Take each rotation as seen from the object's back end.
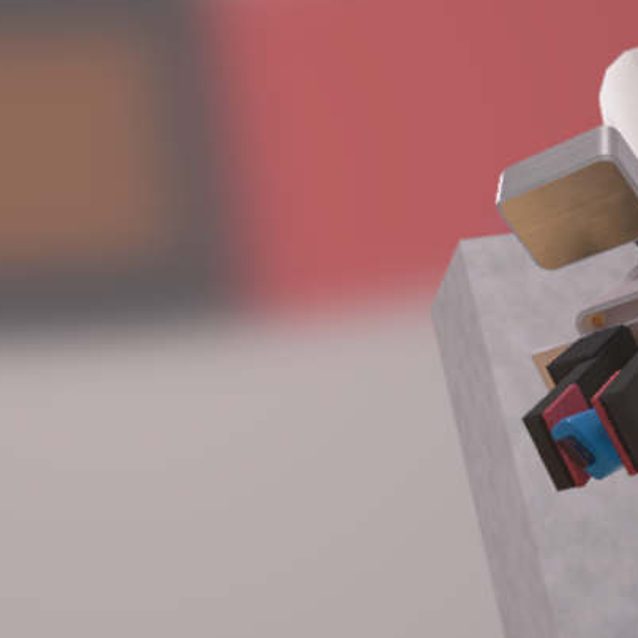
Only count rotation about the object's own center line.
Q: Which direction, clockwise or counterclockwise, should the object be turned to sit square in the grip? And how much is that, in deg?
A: 24° counterclockwise
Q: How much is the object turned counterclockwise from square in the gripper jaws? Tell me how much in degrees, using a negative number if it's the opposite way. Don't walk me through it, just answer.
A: -24
